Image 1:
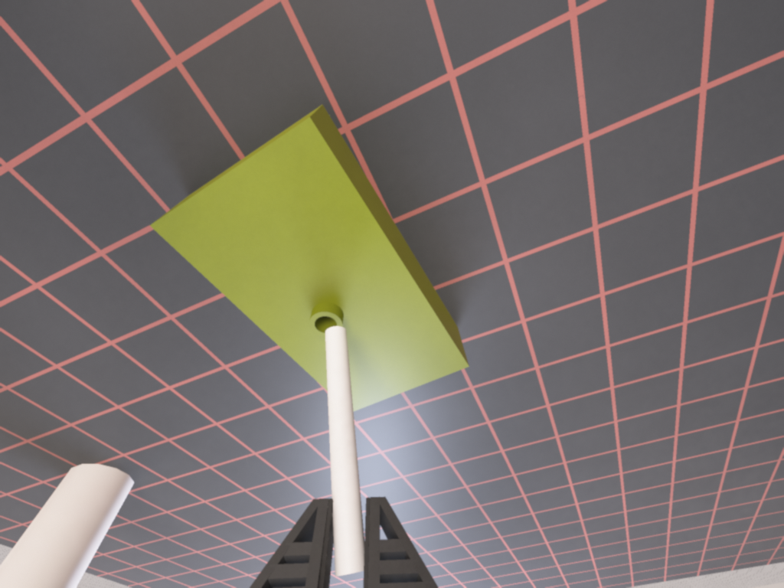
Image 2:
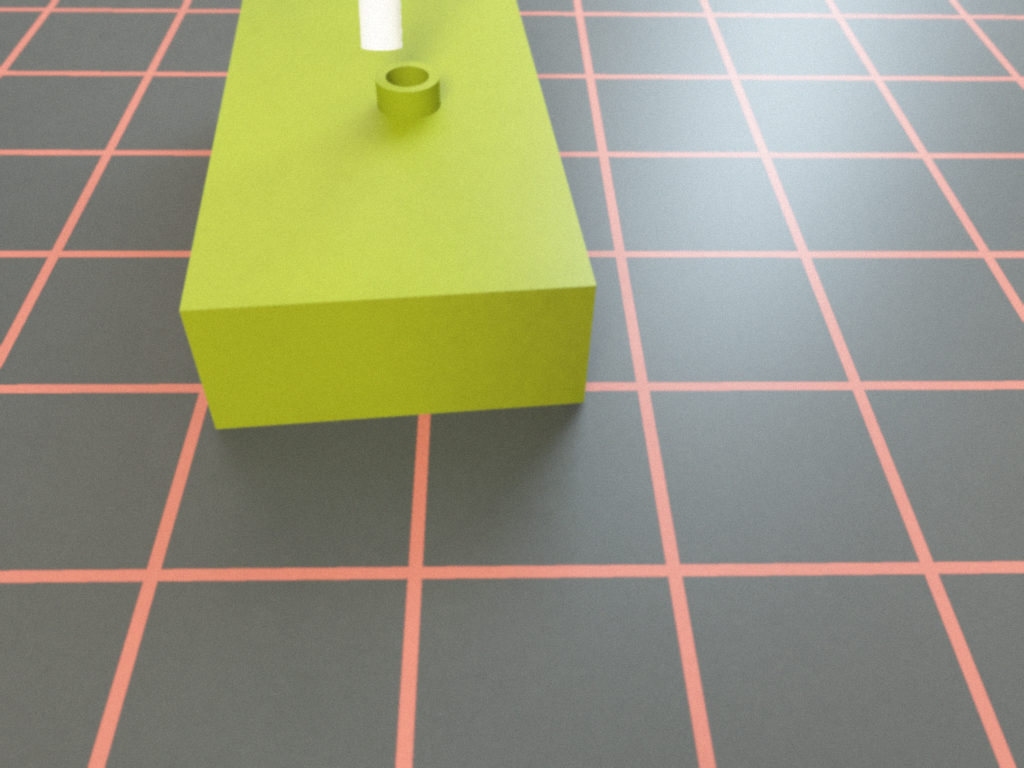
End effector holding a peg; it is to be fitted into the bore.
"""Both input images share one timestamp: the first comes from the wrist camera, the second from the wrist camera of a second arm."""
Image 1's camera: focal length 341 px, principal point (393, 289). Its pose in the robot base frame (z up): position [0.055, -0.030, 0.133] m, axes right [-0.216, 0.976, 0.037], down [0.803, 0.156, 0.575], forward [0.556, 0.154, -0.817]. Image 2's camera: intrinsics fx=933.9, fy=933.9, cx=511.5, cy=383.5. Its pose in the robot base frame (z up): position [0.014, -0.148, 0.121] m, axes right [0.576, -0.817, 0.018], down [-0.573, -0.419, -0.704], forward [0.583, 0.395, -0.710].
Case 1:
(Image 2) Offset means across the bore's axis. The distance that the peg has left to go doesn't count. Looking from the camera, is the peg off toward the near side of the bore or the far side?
Far side
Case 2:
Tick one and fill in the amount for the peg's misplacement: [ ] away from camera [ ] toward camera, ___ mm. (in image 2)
Away from camera, 1.2 mm
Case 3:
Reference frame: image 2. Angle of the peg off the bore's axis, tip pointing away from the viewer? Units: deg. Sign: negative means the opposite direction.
-18
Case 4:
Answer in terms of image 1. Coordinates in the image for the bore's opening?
(325, 324)
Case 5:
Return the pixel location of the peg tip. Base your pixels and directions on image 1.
(335, 332)
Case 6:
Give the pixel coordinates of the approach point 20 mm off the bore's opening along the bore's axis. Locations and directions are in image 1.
(318, 364)
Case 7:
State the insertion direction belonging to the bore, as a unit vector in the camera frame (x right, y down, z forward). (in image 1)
[-0.04, -0.58, 0.82]
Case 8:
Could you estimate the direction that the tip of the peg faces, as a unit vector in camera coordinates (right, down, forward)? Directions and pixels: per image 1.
[-0.16, -0.78, 0.61]
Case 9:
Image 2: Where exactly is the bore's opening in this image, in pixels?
(407, 76)
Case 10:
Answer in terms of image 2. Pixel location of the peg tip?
(381, 47)
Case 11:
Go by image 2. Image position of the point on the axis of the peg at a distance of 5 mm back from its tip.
(380, 19)
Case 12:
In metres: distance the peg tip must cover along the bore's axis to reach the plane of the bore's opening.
0.0056 m
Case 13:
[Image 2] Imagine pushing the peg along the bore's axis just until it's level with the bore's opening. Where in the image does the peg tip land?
(384, 74)
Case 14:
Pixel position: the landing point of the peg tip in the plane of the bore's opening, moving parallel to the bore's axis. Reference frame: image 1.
(337, 322)
